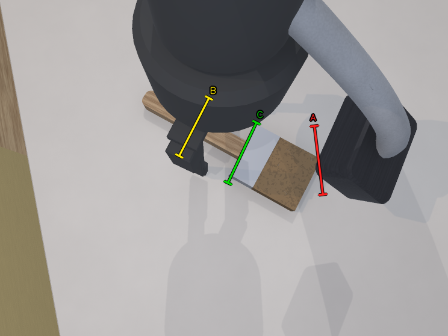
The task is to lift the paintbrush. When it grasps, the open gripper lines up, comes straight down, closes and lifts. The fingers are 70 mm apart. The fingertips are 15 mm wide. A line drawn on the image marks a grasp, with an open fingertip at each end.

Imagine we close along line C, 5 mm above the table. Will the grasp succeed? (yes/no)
yes
